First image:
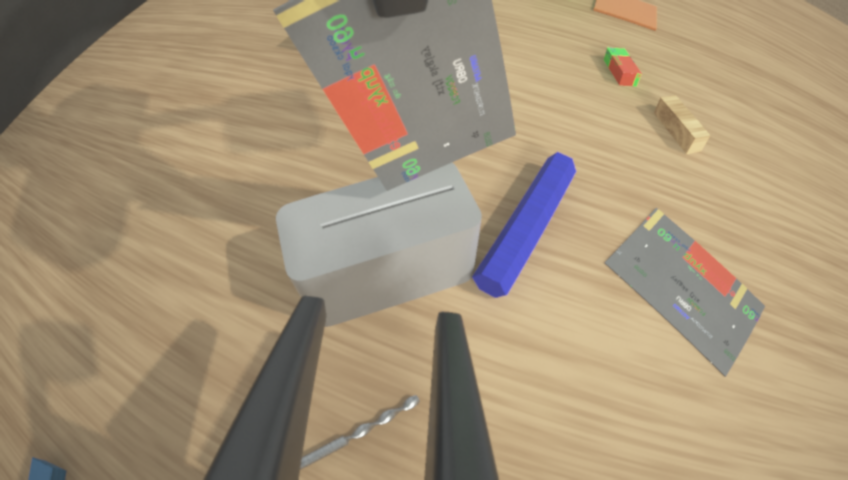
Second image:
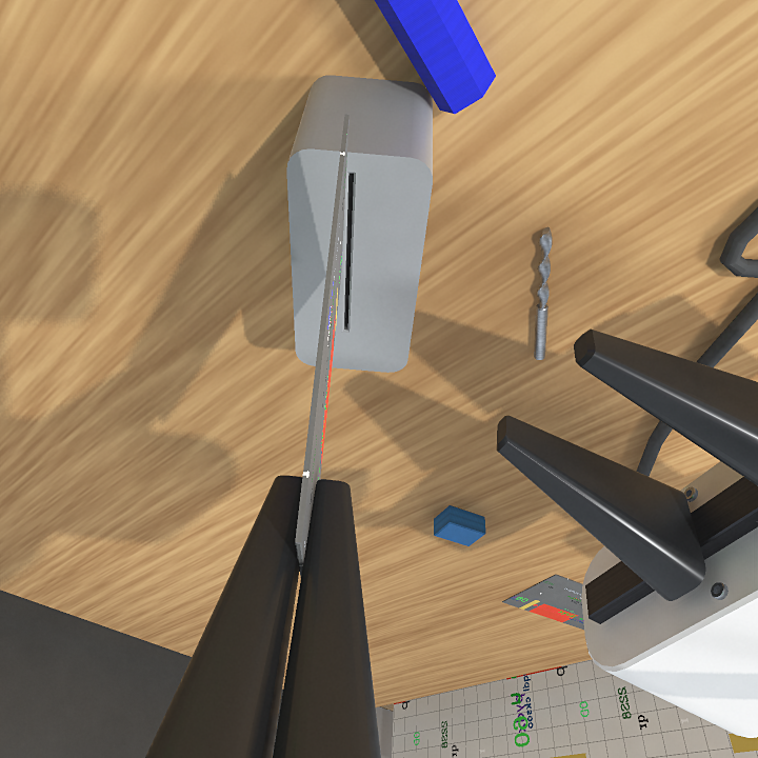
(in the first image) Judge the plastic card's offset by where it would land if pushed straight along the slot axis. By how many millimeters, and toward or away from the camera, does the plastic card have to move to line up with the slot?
8.7 mm toward the camera.
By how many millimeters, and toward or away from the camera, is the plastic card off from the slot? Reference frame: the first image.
8.7 mm away from the camera.
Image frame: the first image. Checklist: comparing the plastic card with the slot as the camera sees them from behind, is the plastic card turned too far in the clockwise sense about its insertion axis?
Yes
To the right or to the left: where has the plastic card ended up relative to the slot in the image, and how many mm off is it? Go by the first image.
To the right, 25.2 mm
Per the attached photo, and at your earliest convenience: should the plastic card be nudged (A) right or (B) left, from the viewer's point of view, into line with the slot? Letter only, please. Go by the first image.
B
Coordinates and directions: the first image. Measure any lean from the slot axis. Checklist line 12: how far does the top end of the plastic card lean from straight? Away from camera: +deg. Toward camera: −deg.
-6°
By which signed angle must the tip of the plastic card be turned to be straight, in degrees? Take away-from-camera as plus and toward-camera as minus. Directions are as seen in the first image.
-6°
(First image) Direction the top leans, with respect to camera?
Toward the camera.
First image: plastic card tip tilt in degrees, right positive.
14
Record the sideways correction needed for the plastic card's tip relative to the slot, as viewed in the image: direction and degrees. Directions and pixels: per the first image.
Left, 14°
